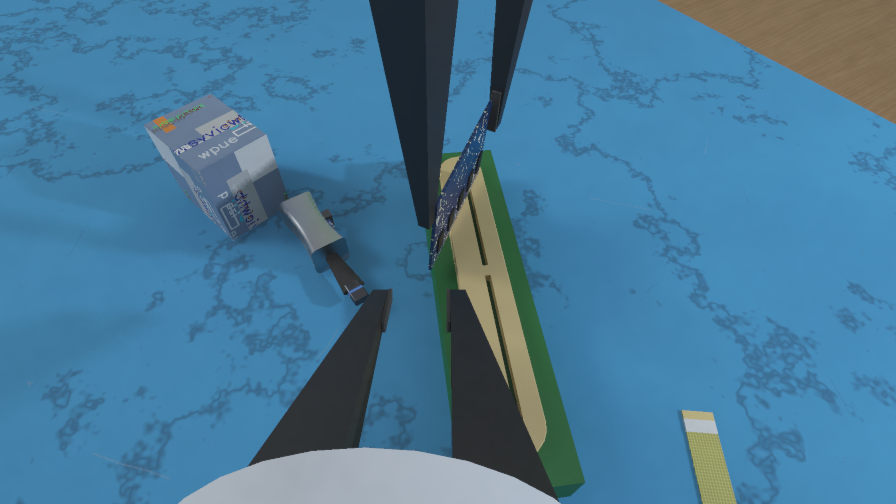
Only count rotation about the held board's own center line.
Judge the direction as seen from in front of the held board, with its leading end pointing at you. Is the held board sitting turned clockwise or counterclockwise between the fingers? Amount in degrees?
5° clockwise

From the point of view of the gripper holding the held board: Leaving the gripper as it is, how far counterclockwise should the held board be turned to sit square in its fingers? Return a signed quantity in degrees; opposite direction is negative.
-5

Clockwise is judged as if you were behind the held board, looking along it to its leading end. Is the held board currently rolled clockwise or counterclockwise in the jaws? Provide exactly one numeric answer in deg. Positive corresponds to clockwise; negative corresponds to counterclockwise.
-5
